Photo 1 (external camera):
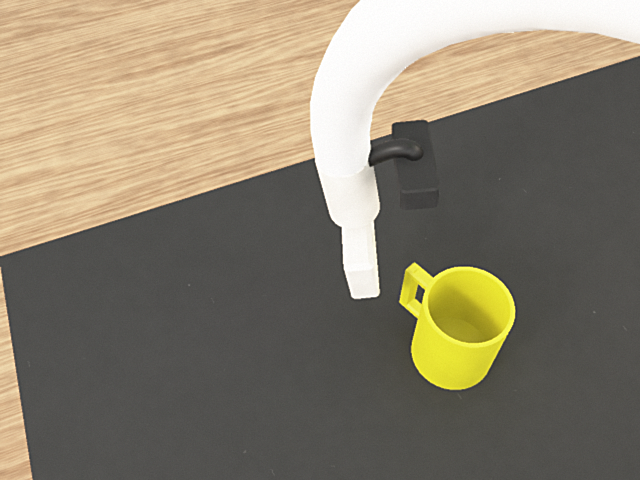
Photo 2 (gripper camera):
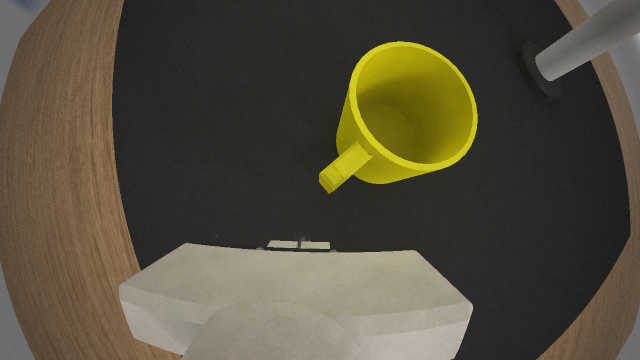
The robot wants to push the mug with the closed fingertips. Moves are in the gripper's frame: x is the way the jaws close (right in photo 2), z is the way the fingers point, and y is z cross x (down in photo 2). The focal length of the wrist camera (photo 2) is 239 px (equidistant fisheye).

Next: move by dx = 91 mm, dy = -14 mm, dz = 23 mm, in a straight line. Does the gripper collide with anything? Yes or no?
No

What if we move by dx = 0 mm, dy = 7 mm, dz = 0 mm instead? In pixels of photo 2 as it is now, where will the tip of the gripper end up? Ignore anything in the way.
(303, 249)

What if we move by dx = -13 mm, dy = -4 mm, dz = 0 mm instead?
(282, 233)

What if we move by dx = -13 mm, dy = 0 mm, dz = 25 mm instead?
(288, 229)
